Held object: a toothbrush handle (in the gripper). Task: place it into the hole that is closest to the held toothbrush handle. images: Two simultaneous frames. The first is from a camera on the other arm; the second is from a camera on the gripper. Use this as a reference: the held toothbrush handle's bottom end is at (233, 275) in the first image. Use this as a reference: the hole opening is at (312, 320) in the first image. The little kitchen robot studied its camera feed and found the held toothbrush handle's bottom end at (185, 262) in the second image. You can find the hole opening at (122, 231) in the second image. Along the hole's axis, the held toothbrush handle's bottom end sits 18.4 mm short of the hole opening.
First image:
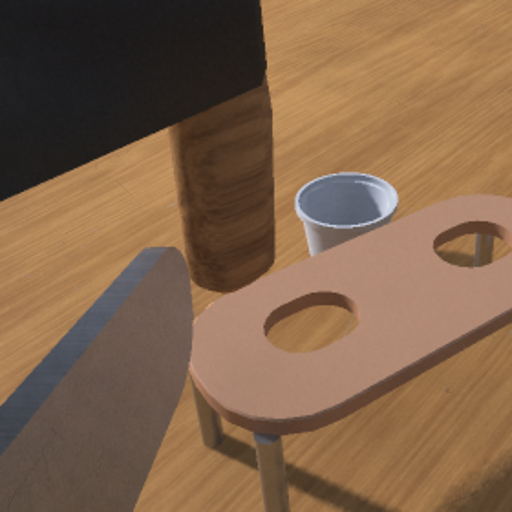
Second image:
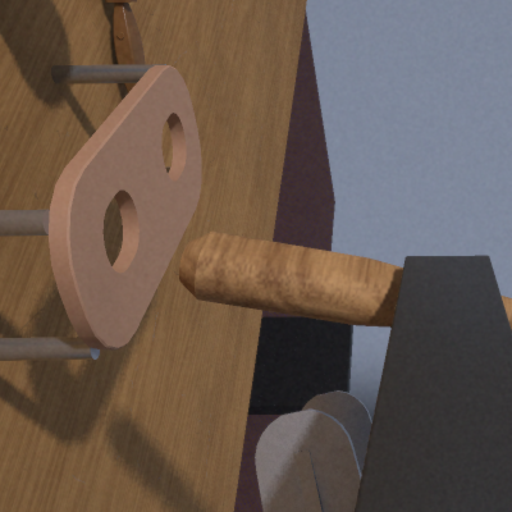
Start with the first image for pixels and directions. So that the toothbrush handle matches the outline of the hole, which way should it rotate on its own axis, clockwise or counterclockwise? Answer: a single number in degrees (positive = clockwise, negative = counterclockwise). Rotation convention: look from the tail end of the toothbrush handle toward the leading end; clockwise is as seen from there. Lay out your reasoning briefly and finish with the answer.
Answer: Across its leading end, its midline runs from (209, 286) to (256, 264)
Matched to the hole, that would run from (209, 286) to (256, 265)
So it's rolled about 1° counterclockwise
Answer: +1
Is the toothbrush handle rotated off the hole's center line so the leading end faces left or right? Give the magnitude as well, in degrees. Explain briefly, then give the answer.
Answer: Leading end at (233, 275)
30 mm back along its center line: (223, 150)
If it were straight, that would be at (212, 132)
The difference has a component of 10.0 px right
At about 6.23 px/mm, that's 10.0 / 6.23 = 1.6 mm
Its tail end leans asin(1.6 / 30) = 3° that way, so its leading end points left
Answer: left, 3°
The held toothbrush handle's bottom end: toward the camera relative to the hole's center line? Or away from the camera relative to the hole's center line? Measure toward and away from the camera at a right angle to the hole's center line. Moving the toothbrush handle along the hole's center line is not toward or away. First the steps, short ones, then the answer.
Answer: The first image: leading end at (233, 275), hole at (312, 320)
The second image: leading end at (185, 262), hole at (122, 231)
Let g be the gap along the axis, d the offset away from the first image's camera, and s the offset to the right in the first image
s ≈ -14.4 mm
In the first image it looks 9.6 mm out along the axis: 0.75 g + 0.66 d + 0.04 s = 9.6
In the second image it looks 6.5 mm across the axis (down is positive): -1.0 d - 0.07 s = 6.5
Solving: g = 18.4 mm, d = -5.5 mm
Answer: toward
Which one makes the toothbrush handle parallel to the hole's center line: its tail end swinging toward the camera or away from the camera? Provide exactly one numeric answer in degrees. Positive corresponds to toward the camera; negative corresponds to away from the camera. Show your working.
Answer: If it were straight, the toothbrush handle would be seen about 53° from end-on
It's seen about 42° from end-on
Its tail end leans 53 - 42 = 11° toward the camera, so its leading end points away from the camera
Answer: -11
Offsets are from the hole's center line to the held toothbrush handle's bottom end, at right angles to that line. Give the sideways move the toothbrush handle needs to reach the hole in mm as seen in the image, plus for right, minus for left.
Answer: +14.4 mm
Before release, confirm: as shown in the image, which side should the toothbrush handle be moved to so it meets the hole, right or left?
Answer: Right
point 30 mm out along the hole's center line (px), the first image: (303, 199)
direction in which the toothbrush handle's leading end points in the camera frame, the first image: [-0.07, 0.74, 0.67]
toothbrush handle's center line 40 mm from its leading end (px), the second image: (375, 293)
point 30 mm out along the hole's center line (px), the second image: (255, 229)
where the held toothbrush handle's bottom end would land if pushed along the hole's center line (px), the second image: (97, 263)
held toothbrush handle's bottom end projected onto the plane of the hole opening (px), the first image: (243, 348)
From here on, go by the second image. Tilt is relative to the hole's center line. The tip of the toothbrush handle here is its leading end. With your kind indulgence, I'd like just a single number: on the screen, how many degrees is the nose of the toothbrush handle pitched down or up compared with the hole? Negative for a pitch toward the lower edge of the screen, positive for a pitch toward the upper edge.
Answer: +11°
